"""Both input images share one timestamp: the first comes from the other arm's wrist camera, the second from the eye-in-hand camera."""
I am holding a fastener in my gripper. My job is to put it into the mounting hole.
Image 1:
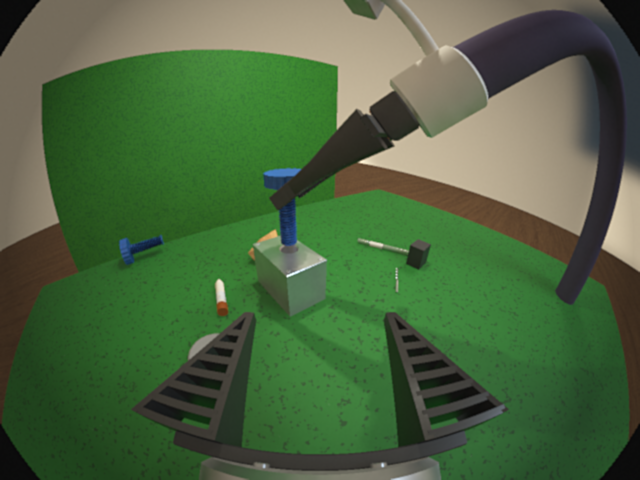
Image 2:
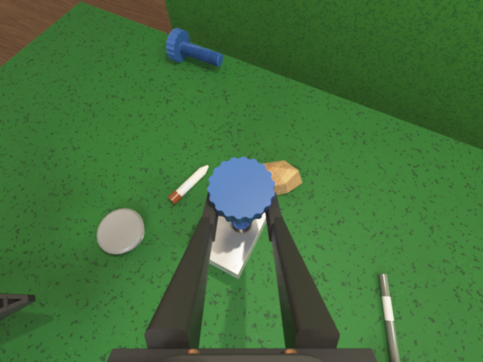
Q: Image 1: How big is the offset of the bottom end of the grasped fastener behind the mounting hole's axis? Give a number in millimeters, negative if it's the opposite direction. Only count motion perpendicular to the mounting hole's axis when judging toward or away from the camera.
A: 0
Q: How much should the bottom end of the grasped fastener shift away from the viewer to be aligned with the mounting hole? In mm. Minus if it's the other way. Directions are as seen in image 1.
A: 0
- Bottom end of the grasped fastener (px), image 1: [288, 242]
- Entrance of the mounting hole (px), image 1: [289, 248]
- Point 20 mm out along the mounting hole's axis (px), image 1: [288, 233]
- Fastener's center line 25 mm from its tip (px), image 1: [287, 223]
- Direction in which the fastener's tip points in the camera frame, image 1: [-0.01, 0.89, 0.46]
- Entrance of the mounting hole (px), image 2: [241, 222]
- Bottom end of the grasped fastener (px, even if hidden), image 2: [241, 220]
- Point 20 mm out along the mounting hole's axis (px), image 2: [241, 216]
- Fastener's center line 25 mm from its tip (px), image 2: [241, 212]
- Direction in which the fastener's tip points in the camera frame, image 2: [0.00, 0.42, 0.91]
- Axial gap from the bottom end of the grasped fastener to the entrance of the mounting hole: 9 mm
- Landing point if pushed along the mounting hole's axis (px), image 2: [241, 222]
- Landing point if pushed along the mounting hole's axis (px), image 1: [289, 248]
